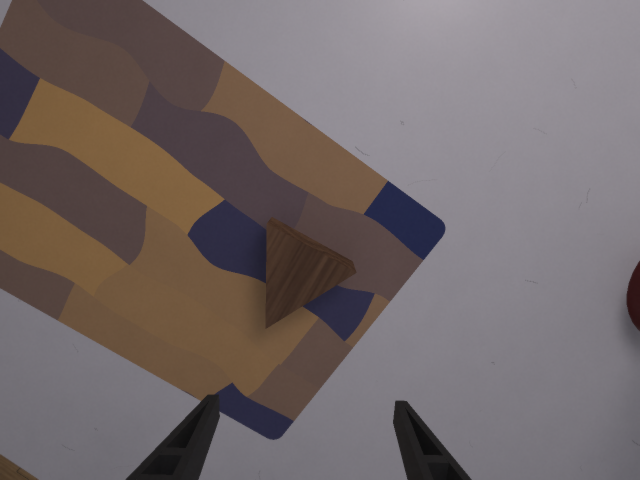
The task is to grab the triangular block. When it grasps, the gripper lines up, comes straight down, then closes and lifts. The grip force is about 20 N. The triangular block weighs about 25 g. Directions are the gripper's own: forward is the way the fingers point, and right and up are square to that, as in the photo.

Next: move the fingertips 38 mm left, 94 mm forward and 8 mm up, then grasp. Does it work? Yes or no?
No
